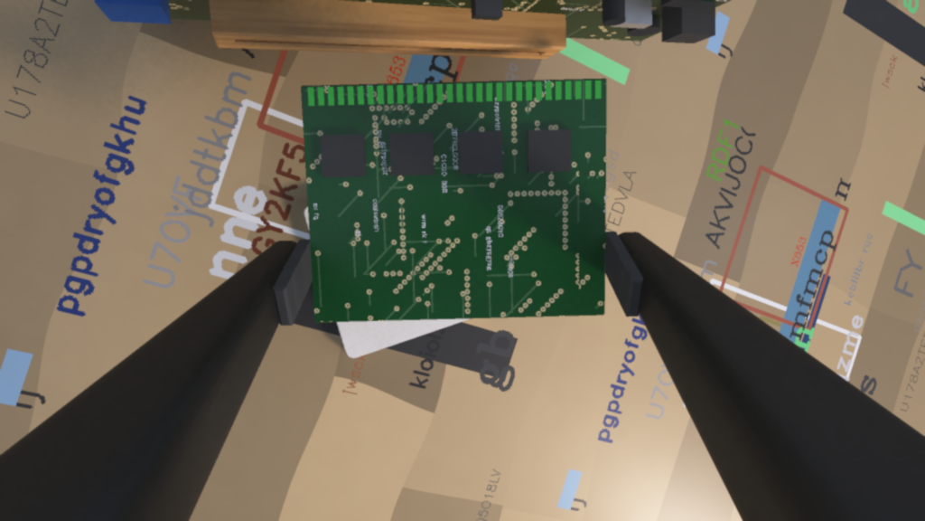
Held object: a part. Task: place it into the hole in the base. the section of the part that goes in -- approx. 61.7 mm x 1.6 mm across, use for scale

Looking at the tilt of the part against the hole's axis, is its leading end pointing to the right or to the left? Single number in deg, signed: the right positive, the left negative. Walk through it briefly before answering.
Leading end at (453, 82)
30 mm back along its center line: (457, 230)
If it were straight, that would be at (460, 230)
The difference has a component of 2.9 px to the left
At about 4.77 px/mm, that's 2.9 / 4.77 = 0.6 mm
Its back end leans asin(0.6 / 30) = 1° that way, so its leading end points to the right
Final answer: 1
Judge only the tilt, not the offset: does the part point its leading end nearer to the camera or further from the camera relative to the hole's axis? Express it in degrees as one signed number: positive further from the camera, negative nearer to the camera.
-1
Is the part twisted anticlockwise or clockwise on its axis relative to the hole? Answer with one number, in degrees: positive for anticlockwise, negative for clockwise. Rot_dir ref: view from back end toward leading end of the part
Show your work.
Across its leading end, its midline runs from (306, 86) to (600, 79)
Matched to the hole, that would run from (301, 77) to (583, 87)
So it's rolled about 18° anticlockwise
Final answer: 18
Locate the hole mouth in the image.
(401, 48)
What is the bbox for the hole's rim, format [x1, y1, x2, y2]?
[235, 40, 543, 55]
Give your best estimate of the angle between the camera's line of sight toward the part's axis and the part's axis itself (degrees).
80 deg
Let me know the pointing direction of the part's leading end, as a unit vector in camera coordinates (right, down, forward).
[-0.02, -0.99, -0.13]
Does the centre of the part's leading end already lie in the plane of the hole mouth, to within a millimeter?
no
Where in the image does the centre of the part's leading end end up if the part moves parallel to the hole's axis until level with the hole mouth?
(452, 45)
